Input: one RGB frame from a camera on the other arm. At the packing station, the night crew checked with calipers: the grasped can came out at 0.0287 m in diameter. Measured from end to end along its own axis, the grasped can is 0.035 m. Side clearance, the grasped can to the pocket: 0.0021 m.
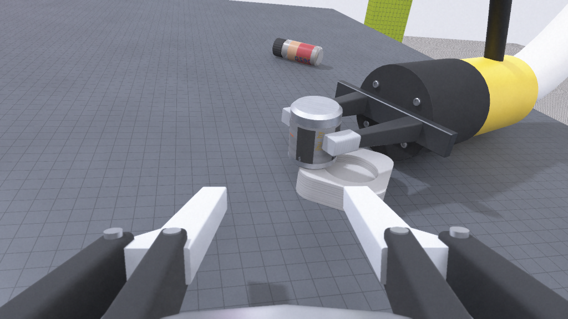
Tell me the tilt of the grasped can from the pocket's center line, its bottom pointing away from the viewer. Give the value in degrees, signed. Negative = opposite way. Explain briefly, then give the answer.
If it were straight, the grasped can would be seen about 62° from end-on
It's seen about 58° from end-on
Its top leans 62 - 58 = 4° toward the viewer, so its bottom points away from the viewer
Final answer: 4
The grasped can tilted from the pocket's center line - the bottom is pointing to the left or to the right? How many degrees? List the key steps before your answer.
Bottom at [312, 158]
30 mm back along its center line: [316, 112]
If it were straight, that would be at [319, 111]
The difference has a component of 3.3 px to the left
At about 1.8 px/mm, that's 3.3 / 1.8 = 1.8 mm
Its top leans asin(1.8 / 30) = 3° that way, so its bottom points to the right
Final answer: 3° right
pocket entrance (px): [350, 167]
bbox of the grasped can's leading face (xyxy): [291, 147, 332, 169]
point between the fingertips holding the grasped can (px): [306, 130]
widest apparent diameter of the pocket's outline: 56 px
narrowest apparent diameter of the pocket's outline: 26 px
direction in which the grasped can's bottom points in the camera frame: [-0.03, 0.83, 0.55]
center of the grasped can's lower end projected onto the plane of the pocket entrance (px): [311, 160]
